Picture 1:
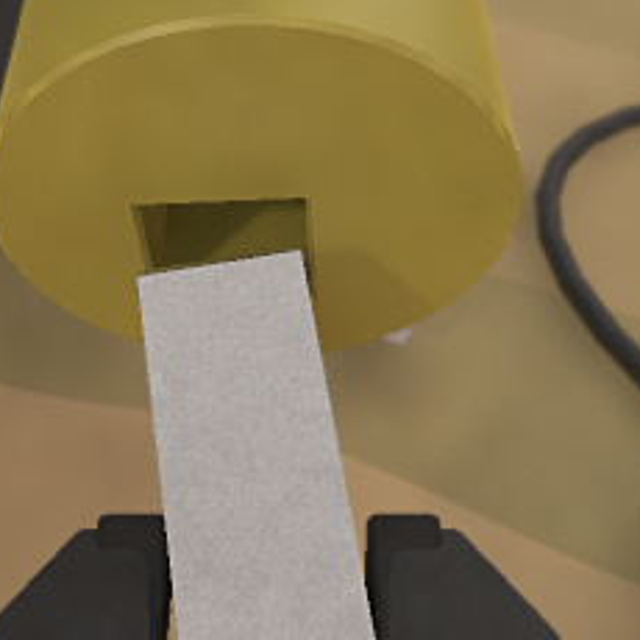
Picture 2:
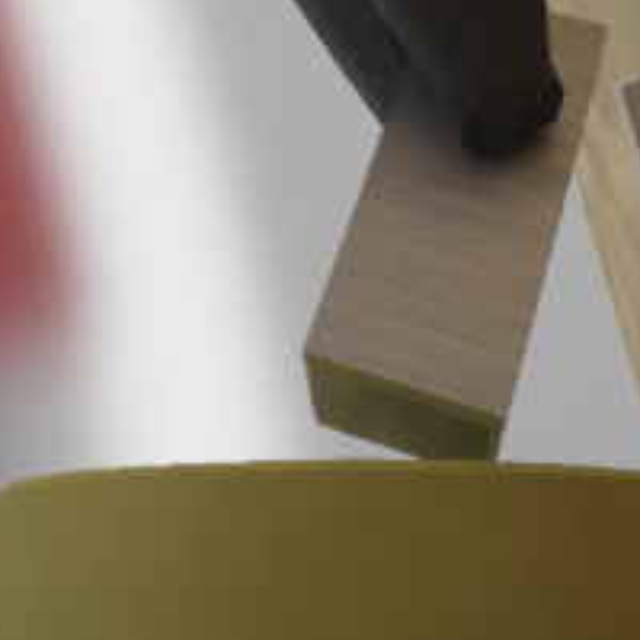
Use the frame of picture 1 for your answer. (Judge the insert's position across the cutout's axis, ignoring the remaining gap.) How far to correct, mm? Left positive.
-0.7 mm

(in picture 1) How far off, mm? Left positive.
0.7 mm

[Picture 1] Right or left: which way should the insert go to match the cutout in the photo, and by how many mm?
Right, 0.7 mm

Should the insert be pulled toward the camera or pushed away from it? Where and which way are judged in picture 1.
pushed

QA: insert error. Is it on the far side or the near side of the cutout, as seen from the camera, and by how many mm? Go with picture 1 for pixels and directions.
Near side, 2.0 mm

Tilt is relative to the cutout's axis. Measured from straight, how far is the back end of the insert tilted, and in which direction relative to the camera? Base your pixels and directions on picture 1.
18°, away from the camera

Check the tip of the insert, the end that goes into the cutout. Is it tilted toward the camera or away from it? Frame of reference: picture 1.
Toward the camera

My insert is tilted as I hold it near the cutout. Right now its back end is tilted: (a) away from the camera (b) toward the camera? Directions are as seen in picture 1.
a

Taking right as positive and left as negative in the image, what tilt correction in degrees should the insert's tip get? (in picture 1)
11°

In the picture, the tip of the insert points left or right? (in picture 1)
left

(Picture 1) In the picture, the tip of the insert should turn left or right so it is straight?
right
